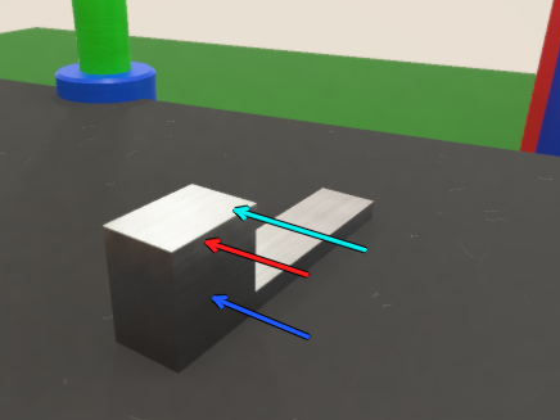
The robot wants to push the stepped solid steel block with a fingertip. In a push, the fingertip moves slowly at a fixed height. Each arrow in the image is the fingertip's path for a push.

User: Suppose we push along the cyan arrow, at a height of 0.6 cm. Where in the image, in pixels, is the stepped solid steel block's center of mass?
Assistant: [228, 260]

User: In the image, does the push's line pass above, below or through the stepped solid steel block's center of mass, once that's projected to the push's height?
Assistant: Above it

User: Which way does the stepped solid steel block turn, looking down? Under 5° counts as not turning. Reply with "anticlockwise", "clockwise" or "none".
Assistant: anticlockwise
